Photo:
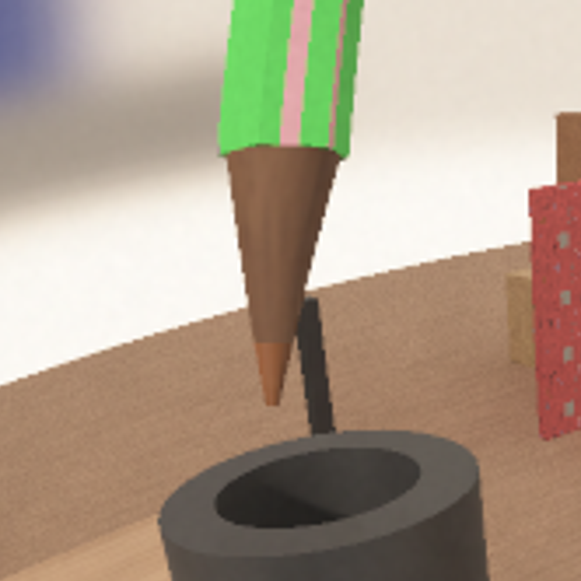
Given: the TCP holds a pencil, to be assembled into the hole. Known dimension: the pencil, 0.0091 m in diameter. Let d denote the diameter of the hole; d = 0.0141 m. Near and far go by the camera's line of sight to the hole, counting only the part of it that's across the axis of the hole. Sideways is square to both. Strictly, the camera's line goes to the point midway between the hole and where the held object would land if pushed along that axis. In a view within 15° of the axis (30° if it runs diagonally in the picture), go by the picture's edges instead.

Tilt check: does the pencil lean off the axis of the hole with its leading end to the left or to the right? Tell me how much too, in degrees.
9° left

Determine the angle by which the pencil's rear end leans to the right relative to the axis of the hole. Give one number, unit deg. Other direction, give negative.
+9

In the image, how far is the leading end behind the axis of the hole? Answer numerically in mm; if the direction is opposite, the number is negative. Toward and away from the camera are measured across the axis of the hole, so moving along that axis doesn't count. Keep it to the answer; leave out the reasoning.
+4

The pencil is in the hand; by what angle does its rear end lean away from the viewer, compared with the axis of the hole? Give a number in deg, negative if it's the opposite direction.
+12

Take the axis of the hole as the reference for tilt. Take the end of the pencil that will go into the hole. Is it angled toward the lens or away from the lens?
Toward the lens

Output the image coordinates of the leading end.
(272, 406)

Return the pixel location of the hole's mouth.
(316, 484)

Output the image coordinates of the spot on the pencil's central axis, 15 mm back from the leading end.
(281, 186)

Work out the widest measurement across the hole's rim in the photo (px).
209

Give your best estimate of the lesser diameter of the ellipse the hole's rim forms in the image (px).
73

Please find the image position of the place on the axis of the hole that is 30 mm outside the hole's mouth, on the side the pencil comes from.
(269, 20)

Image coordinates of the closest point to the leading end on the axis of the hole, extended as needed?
(306, 415)

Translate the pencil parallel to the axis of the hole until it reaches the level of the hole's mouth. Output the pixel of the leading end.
(282, 472)

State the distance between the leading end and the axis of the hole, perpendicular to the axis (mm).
4
